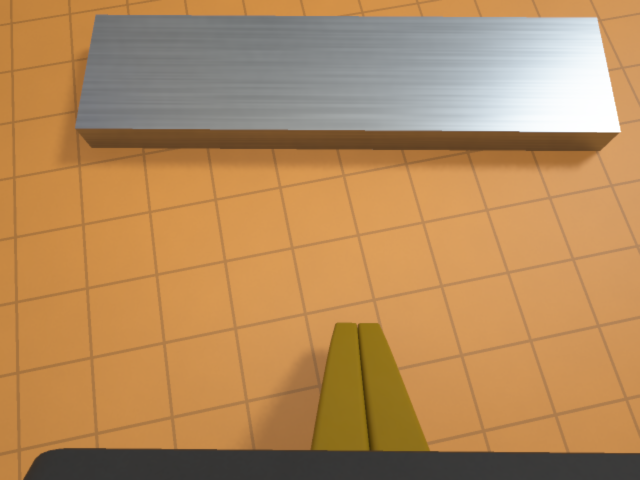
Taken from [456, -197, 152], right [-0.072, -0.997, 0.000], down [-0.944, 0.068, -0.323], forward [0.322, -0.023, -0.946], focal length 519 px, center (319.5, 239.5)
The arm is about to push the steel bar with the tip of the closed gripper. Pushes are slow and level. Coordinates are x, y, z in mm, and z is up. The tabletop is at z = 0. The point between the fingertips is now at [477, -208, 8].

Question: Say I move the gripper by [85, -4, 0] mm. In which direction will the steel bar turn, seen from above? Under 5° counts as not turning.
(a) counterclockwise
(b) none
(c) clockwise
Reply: b
